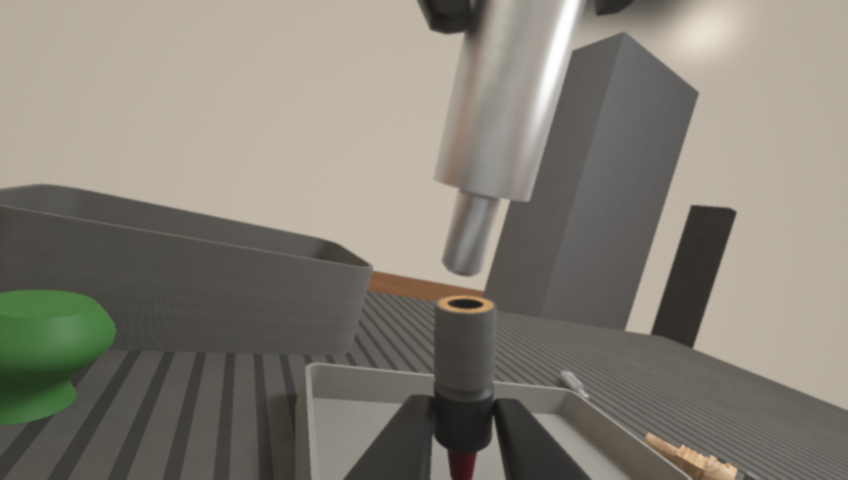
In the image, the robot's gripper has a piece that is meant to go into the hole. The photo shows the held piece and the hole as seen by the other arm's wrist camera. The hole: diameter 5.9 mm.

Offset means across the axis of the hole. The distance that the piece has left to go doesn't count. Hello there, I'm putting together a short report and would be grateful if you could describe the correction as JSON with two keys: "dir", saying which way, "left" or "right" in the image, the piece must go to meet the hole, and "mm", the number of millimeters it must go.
{"dir": "right", "mm": 0.8}
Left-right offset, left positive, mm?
0.8 mm
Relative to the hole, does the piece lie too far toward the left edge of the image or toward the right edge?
It lies too far toward the left edge.
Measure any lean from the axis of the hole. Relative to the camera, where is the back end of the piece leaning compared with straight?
Toward the camera
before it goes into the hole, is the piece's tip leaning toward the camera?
no
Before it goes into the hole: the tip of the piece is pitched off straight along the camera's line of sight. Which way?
Away from the lens
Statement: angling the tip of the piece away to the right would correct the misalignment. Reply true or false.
true
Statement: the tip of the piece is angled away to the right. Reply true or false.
false
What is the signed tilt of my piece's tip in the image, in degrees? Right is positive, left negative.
-12°
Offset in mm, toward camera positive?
9.5 mm
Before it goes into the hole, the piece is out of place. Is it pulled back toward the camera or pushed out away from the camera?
Pulled back
